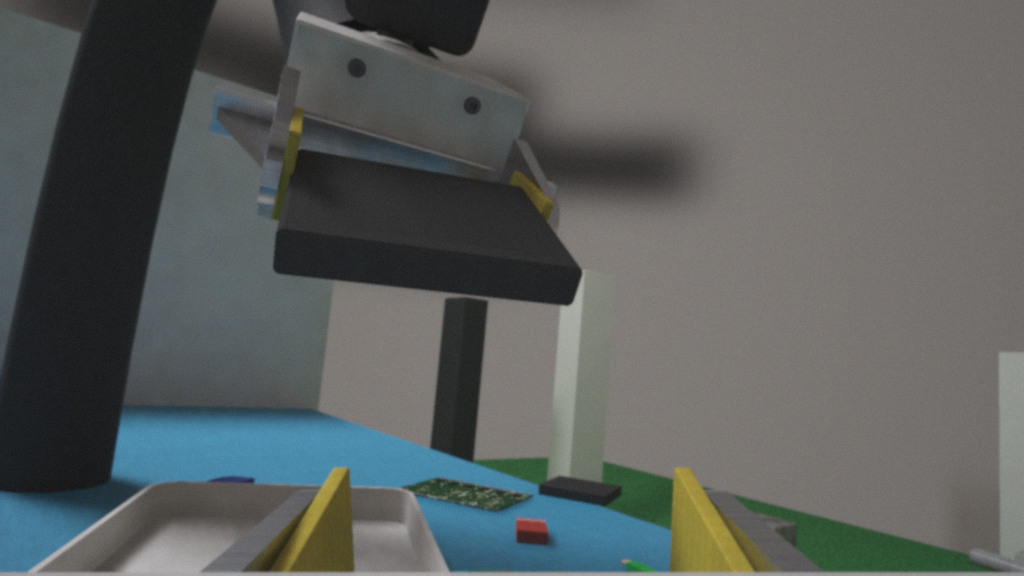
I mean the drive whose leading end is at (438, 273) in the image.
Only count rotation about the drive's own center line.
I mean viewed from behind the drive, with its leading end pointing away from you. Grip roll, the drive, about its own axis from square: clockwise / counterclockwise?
Clockwise
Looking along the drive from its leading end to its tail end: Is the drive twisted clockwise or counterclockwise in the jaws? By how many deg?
6° counterclockwise
